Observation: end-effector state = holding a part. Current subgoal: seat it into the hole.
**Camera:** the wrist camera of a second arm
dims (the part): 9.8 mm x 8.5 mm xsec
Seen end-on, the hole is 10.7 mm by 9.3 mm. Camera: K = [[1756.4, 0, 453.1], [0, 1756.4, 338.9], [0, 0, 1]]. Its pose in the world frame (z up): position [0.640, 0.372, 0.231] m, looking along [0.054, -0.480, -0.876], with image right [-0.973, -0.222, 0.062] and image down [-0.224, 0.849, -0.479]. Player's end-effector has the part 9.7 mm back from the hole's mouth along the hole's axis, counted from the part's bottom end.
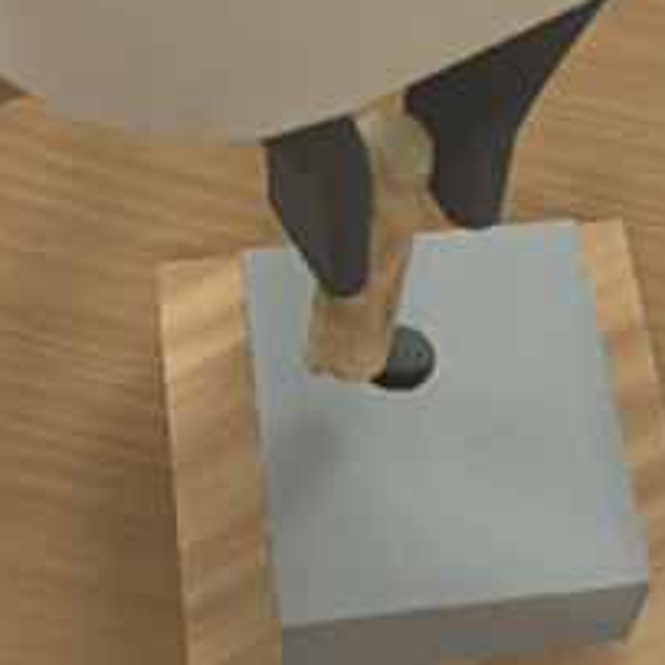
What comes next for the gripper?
Swing the part's tail end 5° left and 4° towards the camera, pivoting on its tip. Roll it 23° clockwise, as seen from its tail end. Move the part 6 mm right and 5 mm away from the camera. Then push it straight in.

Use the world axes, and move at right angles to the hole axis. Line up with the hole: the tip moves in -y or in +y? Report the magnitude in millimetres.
-y, 6 mm

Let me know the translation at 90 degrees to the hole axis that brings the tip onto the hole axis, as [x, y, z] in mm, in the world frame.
[-4.5, -5.6, 0.0]

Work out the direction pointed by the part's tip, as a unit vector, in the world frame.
[0.07, 0.08, -0.99]

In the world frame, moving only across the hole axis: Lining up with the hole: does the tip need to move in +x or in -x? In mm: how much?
-x, 4 mm

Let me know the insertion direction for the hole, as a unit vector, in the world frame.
[0.00, 0.00, -1.00]
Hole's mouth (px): (397, 358)
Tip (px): (350, 351)
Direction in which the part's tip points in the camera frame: [-0.15, 0.53, 0.84]
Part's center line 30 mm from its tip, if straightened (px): (353, 209)
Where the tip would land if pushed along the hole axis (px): (349, 389)
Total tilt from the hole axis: 6°
